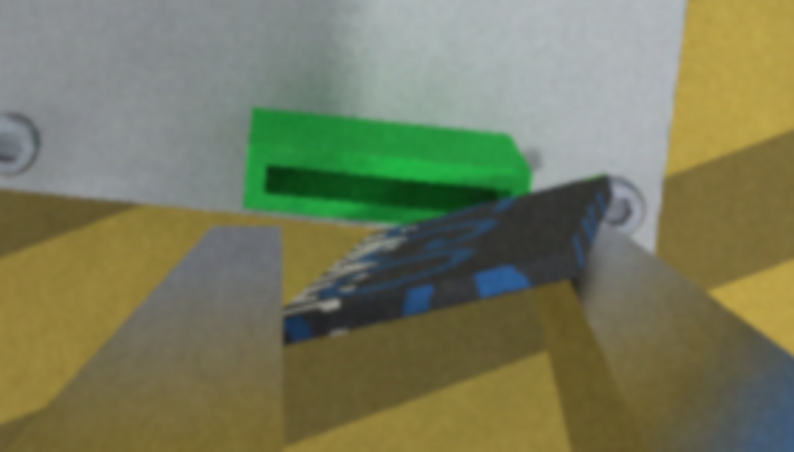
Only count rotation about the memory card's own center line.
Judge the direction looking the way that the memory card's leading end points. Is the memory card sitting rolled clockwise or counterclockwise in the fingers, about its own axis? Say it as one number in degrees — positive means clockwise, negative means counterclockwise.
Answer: -18

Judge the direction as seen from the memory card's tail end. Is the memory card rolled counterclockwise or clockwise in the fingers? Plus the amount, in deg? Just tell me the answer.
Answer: Counterclockwise, 18°
